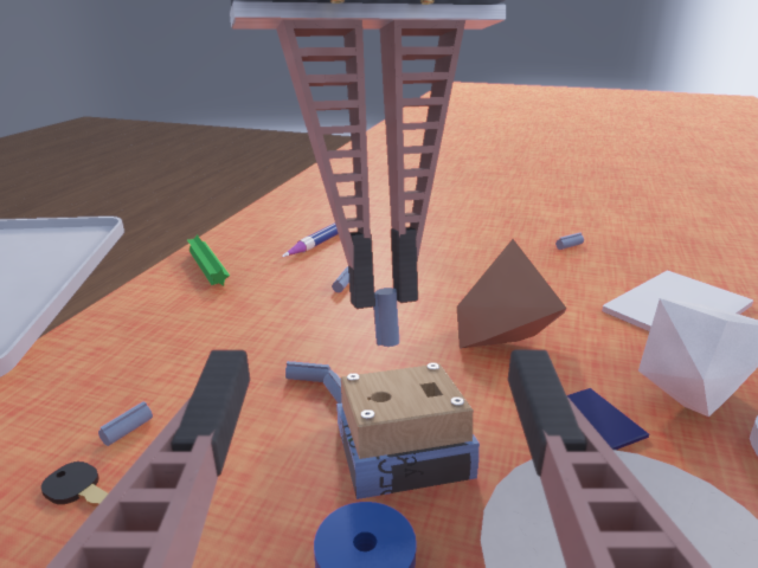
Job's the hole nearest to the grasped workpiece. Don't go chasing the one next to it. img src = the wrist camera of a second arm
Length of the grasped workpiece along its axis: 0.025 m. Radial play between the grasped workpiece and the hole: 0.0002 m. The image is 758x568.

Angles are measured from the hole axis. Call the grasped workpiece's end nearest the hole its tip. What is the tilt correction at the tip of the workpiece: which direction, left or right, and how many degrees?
Left, 3°

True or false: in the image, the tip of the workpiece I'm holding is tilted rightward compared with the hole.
True

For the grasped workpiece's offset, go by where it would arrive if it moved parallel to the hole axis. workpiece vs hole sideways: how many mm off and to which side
4.8 mm, right

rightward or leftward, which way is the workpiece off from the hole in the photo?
rightward

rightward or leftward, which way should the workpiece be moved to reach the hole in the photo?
leftward
